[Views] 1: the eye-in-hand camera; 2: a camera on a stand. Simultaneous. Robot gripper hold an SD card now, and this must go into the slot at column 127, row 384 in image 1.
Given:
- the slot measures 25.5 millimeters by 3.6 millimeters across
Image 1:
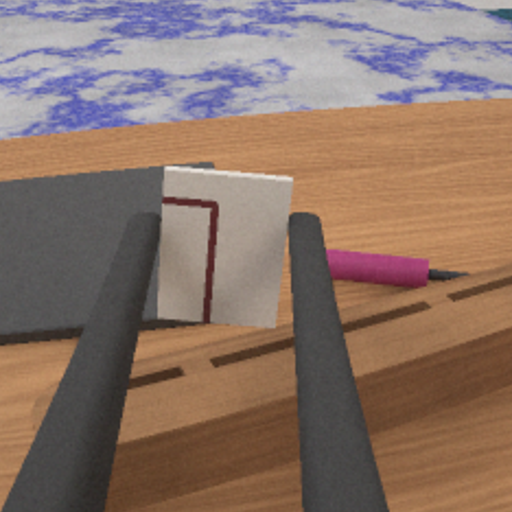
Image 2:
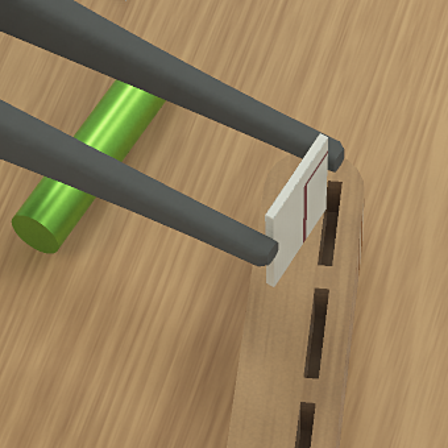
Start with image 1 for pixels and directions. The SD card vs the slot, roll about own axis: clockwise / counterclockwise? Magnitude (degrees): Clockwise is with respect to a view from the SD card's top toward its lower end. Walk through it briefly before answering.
Across its lower end, its midline runs from (157, 316) to (274, 326)
Matched to the slot, that would run from (159, 328) to (269, 314)
So it's rolled about 24° clockwise
Answer: Clockwise, 24°
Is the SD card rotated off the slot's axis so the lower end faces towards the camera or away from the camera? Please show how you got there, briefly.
If it were straight, the SD card would be seen about 56° from end-on
It's seen about 60° from end-on
Its top leans 60 - 56 = 4° away from the camera, so its lower end points towards the camera
Answer: Towards
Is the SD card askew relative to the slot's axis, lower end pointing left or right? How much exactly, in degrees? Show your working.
Lower end at (216, 321)
30 mm back along its center line: (228, 182)
If it were straight, that would be at (211, 186)
The difference has a component of 17.2 px right
At about 5.36 px/mm, that's 17.2 / 5.36 = 3.2 mm
Its top leans asin(3.2 / 30) = 6° that way, so its lower end points left
Answer: Left, 6°
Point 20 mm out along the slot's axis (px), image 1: (118, 306)
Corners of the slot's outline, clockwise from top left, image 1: (68, 393), (180, 366), (186, 375), (71, 403)
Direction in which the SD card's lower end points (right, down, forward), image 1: [-0.10, 0.91, 0.40]
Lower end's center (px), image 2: (296, 246)
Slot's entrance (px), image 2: (330, 223)
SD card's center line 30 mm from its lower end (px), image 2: (296, 180)
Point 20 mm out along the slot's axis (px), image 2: (330, 172)
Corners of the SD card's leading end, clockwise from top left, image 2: (318, 205), (325, 209), (274, 287), (266, 283)
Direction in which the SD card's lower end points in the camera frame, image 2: [-0.01, 0.37, 0.93]
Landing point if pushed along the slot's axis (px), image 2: (296, 283)
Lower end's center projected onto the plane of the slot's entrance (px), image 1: (218, 380)
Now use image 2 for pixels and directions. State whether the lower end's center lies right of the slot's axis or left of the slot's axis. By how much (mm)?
Left, 8.0 mm
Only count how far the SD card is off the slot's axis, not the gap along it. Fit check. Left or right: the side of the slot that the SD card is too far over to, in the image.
Left
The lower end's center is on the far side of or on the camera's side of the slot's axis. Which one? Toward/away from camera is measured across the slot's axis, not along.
Camera's side
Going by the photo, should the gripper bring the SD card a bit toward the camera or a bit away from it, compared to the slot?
A bit away from the camera, 17.9 mm.
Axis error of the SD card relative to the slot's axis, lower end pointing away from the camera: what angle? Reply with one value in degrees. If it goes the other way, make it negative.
7
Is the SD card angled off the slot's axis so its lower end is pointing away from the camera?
Yes
